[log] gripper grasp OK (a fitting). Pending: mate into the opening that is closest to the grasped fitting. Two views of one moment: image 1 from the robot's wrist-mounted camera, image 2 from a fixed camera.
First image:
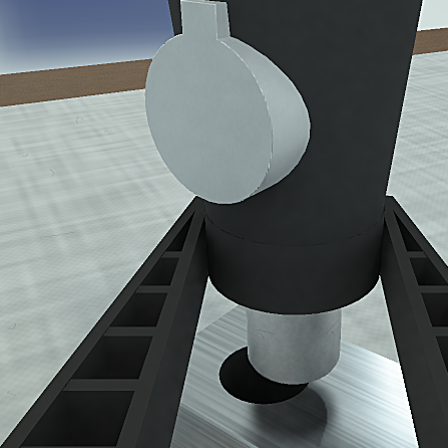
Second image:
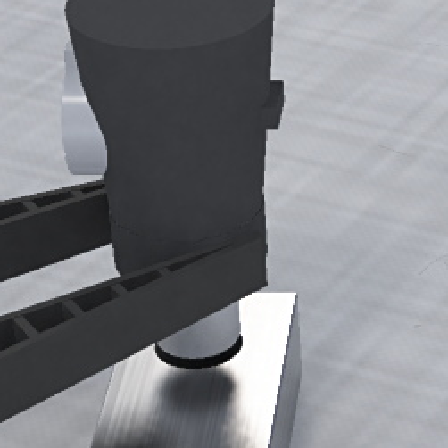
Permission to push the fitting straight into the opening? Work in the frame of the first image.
Not yet. Move the fitting 6 mm to the left and 3 mm away from the viewer. Then push it straight in.
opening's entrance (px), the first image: (265, 371)
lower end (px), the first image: (293, 354)
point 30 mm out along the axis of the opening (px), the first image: (262, 243)
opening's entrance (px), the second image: (199, 344)
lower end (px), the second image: (198, 335)
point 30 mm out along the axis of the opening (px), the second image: (189, 225)
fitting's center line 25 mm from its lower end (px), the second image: (189, 234)
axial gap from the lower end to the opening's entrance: 7 mm
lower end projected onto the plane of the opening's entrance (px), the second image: (200, 361)
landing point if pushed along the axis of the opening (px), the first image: (293, 381)

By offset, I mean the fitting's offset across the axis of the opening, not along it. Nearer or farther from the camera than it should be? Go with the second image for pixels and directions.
nearer

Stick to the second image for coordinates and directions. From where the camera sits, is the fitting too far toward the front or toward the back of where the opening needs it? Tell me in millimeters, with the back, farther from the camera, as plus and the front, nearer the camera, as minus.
-7 mm
